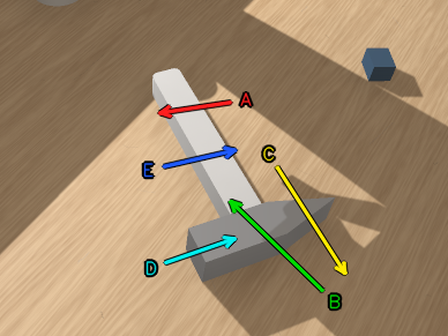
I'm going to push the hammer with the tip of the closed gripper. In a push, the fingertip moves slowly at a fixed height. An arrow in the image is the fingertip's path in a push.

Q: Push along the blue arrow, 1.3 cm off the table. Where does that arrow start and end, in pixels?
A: From (164, 166) to (234, 150)

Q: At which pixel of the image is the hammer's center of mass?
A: (246, 226)

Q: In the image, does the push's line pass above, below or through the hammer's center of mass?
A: Above it

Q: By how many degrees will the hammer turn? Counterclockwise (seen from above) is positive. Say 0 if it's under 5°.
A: -28
